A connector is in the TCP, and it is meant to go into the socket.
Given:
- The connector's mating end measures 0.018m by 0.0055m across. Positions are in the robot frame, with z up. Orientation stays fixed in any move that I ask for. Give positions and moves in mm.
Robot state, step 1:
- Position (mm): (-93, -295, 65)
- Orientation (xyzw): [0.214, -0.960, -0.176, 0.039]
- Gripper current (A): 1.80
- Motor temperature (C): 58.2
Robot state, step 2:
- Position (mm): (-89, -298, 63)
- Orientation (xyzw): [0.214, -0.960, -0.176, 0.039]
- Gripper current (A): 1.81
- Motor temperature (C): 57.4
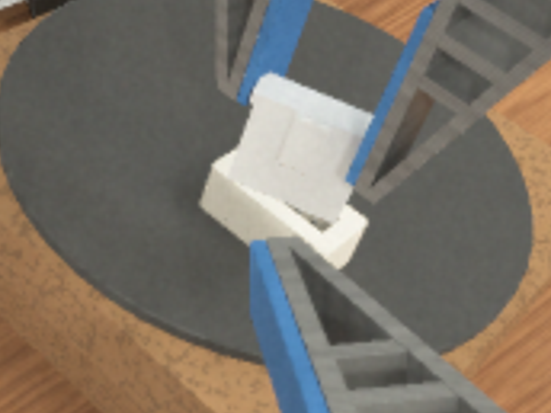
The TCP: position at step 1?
(-93, -295, 65)
